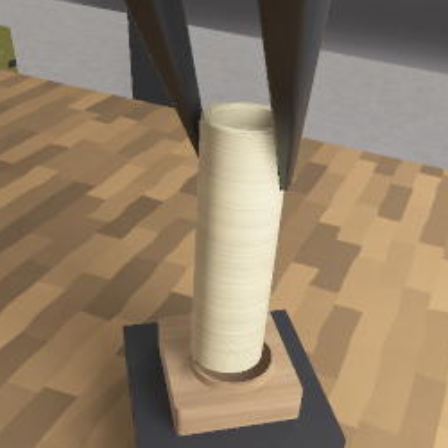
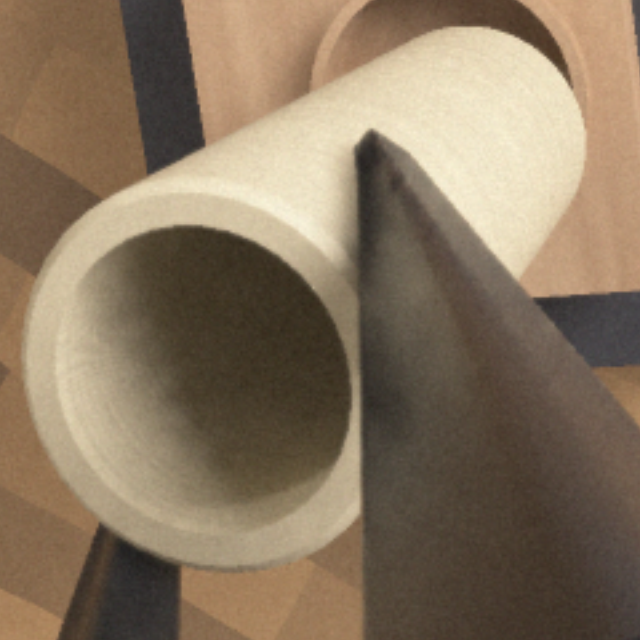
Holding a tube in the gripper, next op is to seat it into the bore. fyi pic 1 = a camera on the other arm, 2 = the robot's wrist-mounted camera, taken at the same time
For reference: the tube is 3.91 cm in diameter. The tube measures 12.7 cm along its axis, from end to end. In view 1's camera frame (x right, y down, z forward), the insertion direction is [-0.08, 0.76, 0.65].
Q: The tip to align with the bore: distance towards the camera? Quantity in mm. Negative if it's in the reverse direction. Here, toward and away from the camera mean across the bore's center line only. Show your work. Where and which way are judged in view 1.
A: View 1: tip at (226, 349), bore at (233, 354)
View 2: tip at (468, 141), bore at (445, 103)
Let g be the gap along the axis, d the offset away from view 1's camera, and s the offset to the right in view 1
s ≈ -3.9 mm
In view 1 it looks 2.8 mm out along the axis: 0.74 g + 0.67 d + 0.01 s = 2.8
In view 2 it looks 7.1 mm across the axis (right is positive): -0.83 d - 0.56 s = 7.1
Solving: g = 9.2 mm, d = -5.9 mm
So: -5.9
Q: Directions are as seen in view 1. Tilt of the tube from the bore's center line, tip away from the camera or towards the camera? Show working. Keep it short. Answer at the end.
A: Tip at (226, 349)
50 mm back along its center line: (233, 271)
If it were straight, that would be at (230, 274)
The difference has a component of 2.8 px away from the camera
At about 1.14 px/mm, that's 2.8 / 1.14 = 2.5 mm
Its rear end leans asin(2.5 / 50) = 3° that way, so its tip points towards the camera
So: towards
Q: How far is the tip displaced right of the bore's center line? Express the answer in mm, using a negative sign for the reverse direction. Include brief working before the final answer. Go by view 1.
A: Tip at (226, 349), bore at (233, 354)
Gap along the axis ≈ 9.2 mm
Pushed straight in, it lands at (225, 361)
Its miss has a component of 6.9 px left
Scale that way ≈ 1.77 px/mm
Offset = 6.9 / 1.77 = 3.9 mm
So: -3.9
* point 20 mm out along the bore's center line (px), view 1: (234, 327)
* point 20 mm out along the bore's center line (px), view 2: (424, 127)
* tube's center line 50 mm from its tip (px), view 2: (395, 206)
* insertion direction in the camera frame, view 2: [0.27, -0.15, 0.95]
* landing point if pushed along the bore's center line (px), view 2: (477, 130)
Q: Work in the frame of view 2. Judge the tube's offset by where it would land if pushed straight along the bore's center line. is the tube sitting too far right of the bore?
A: yes
